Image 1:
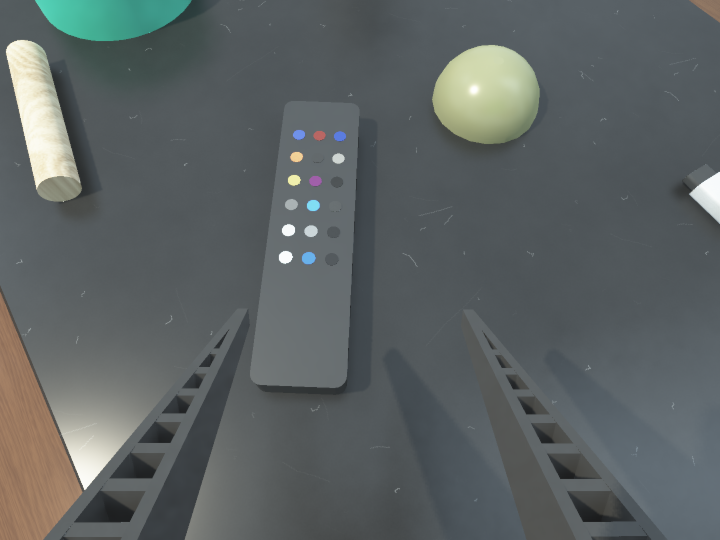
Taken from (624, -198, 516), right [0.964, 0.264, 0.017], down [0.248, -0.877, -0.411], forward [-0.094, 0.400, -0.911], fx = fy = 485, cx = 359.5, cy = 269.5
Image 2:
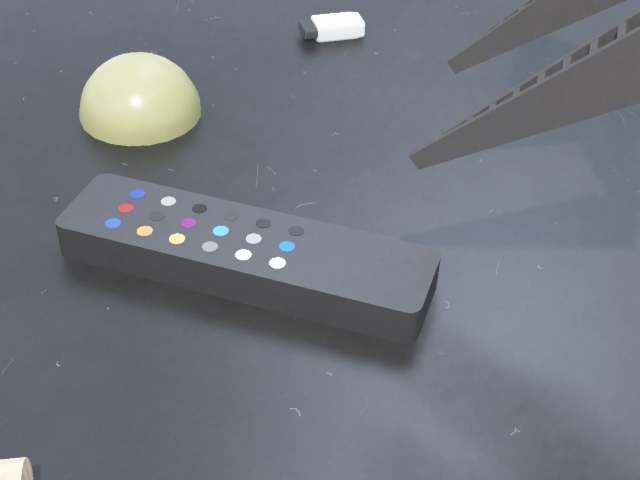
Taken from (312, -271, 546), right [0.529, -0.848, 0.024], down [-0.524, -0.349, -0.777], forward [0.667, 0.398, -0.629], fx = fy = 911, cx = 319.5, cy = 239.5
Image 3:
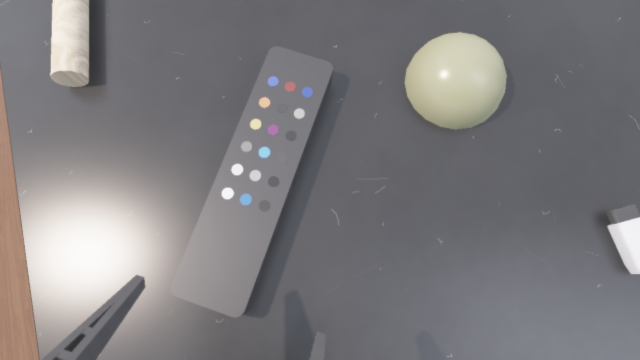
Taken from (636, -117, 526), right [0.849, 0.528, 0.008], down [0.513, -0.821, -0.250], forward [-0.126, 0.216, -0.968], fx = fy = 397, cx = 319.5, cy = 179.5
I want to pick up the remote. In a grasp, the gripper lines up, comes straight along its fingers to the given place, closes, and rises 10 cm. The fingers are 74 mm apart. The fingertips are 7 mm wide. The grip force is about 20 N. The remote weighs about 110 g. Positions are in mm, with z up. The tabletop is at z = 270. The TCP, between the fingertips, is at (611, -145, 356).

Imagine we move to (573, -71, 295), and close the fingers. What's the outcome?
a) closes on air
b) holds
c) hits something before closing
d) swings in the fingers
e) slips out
a
